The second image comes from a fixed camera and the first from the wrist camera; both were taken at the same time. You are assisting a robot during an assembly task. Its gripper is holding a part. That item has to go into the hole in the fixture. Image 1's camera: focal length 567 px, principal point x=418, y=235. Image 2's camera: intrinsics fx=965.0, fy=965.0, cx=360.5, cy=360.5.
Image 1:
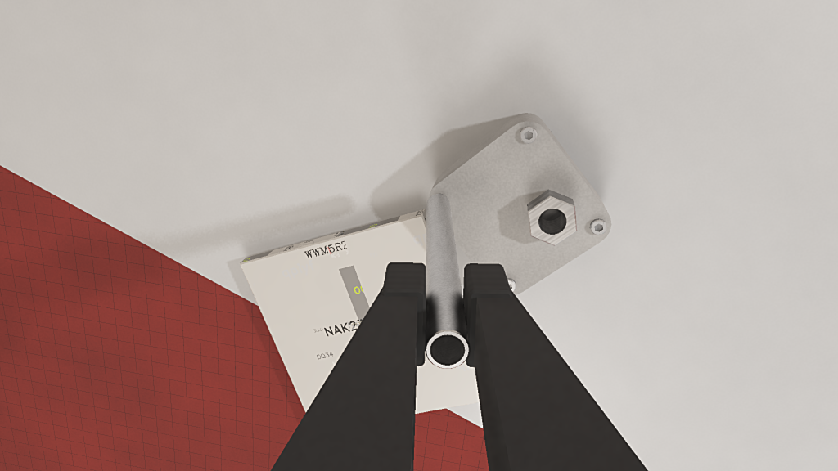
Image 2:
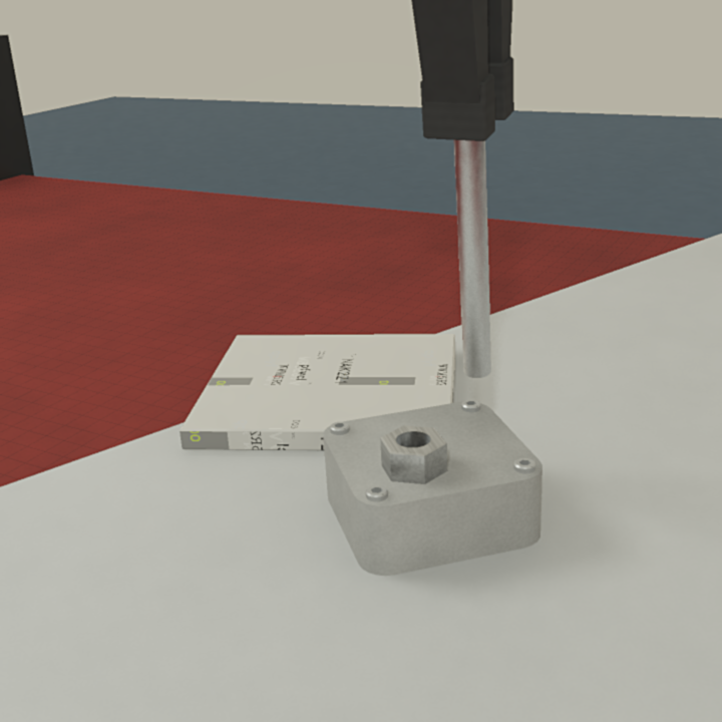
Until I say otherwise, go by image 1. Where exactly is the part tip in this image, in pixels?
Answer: x=438, y=205

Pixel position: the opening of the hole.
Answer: x=552, y=221

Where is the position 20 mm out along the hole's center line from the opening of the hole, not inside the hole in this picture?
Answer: x=556, y=241

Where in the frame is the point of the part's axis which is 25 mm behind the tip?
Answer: x=439, y=228

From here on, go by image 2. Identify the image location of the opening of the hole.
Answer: x=413, y=439

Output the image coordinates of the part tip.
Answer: x=477, y=370

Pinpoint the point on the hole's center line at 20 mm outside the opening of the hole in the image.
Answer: x=411, y=371

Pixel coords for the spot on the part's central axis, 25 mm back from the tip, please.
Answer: x=475, y=296

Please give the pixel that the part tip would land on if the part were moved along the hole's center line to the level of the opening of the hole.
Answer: x=477, y=384

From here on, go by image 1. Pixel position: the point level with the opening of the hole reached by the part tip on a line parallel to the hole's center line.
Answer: x=439, y=201

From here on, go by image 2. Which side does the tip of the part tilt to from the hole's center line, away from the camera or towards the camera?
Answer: away

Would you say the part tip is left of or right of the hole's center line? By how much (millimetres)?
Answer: 18 mm right

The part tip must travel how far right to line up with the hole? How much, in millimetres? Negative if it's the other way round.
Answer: -18

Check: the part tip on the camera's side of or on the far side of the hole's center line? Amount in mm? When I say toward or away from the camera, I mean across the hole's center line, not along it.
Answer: 35 mm to the far side

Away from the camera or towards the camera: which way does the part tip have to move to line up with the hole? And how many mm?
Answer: 35 mm towards
